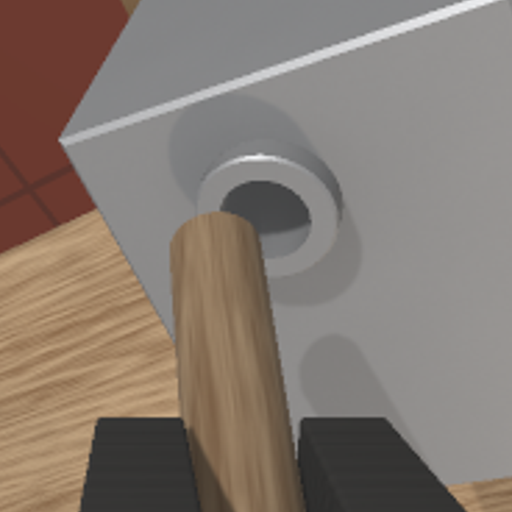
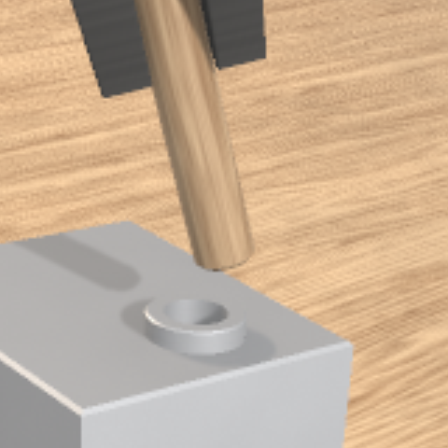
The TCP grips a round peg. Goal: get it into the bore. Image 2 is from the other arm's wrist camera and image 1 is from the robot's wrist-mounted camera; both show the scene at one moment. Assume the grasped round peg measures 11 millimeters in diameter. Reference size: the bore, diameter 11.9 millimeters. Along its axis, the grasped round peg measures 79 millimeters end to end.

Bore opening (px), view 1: (264, 220)
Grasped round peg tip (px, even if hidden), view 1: (214, 246)
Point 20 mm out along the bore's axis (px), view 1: (232, 317)
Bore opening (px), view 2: (196, 311)
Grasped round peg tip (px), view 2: (225, 258)
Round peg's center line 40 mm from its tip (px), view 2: (174, 40)
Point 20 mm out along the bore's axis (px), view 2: (201, 206)
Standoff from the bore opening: 11.5 mm
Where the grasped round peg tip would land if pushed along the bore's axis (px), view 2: (221, 318)
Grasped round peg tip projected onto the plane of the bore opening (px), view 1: (234, 193)

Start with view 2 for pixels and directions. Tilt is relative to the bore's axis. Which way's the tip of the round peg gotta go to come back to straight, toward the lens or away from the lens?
Toward

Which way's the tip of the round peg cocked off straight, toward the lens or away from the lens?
Away

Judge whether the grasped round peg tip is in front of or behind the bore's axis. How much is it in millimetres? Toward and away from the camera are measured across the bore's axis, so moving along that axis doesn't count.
In front, 2.5 mm

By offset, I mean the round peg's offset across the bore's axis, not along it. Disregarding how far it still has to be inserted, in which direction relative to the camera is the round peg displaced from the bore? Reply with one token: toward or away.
toward

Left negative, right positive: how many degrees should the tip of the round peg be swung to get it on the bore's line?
-15°

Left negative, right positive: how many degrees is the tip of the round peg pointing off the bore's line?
15°

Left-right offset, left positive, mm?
-4.7 mm

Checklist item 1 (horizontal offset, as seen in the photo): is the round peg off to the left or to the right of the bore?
Right
